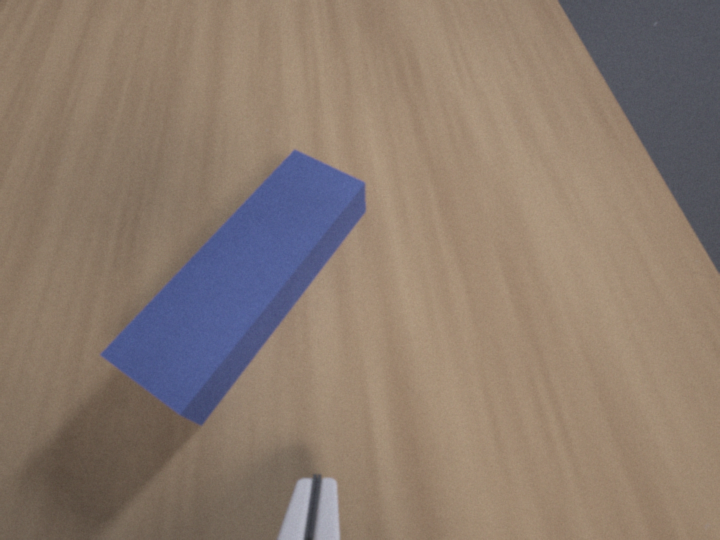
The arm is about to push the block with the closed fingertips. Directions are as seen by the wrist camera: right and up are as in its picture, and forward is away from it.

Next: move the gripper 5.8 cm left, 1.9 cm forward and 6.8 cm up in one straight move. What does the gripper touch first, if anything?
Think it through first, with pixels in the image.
Path of the gripper's tip: (318, 497) to (91, 183)
Height above the table: 0.7 cm to 2.5 cm
After 3.3 cm, a finger hits the block at (212, 373).
Answer: The block

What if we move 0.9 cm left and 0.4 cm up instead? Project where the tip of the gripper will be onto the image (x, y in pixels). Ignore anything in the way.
(274, 477)
